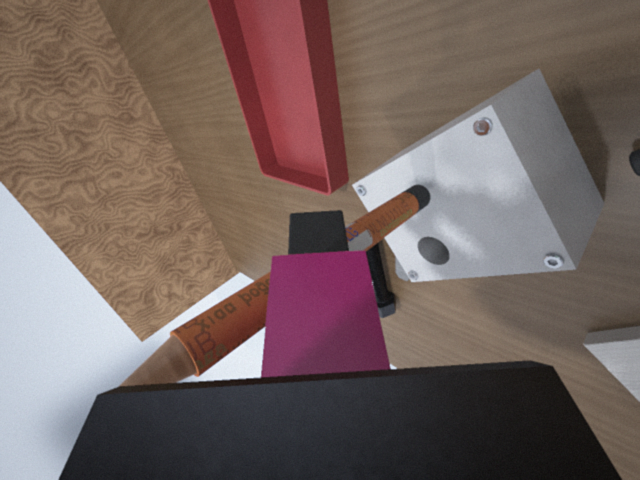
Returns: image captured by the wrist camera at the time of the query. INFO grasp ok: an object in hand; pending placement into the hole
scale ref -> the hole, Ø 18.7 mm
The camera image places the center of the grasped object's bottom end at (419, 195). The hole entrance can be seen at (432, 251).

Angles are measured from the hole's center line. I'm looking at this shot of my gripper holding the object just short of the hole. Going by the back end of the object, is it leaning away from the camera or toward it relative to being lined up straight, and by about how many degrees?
Toward the camera, 11°
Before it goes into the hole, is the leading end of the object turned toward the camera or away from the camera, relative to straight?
away
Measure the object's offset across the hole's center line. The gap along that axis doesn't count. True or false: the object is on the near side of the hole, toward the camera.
True
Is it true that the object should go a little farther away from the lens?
Yes
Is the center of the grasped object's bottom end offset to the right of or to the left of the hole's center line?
left
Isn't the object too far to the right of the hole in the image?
No
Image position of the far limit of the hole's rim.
(424, 258)
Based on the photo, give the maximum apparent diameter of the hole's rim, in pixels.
35 px
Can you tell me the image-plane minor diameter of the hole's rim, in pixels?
24 px
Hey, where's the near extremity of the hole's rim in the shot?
(442, 242)
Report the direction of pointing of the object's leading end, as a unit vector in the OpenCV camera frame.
[0.65, -0.39, 0.65]
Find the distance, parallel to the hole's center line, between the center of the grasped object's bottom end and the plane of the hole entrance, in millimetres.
8.1 mm
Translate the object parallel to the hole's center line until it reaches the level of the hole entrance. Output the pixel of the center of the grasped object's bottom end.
(428, 188)
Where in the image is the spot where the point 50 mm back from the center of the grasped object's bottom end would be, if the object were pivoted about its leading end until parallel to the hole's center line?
(353, 254)
